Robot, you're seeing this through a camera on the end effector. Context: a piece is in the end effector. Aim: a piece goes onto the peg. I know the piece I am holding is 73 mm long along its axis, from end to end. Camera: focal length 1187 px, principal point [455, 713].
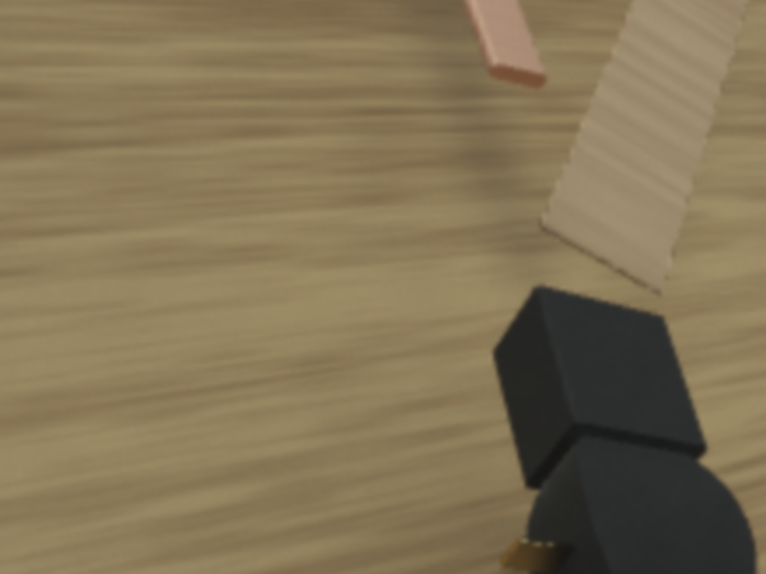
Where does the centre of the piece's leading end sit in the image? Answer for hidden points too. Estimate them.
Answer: [577, 333]
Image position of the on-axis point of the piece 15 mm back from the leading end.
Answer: [611, 449]
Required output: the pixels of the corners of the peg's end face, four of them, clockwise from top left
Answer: [493, 62], [549, 75], [542, 89], [486, 77]
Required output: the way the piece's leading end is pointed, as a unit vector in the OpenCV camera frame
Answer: [-0.17, -0.89, 0.43]
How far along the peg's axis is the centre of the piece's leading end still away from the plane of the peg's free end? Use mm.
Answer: 40.7 mm
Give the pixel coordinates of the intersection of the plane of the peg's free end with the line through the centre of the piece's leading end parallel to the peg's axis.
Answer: [485, 68]
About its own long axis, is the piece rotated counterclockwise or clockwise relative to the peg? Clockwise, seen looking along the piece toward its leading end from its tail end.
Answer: clockwise
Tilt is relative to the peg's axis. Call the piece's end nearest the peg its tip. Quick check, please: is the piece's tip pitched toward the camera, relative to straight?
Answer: No
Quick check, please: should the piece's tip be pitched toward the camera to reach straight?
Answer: Yes
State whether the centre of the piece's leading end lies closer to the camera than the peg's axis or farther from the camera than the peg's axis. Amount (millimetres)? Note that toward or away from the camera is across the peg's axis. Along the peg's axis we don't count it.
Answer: 2.9 mm closer
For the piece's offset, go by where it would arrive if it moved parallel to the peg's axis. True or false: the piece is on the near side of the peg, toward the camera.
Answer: True
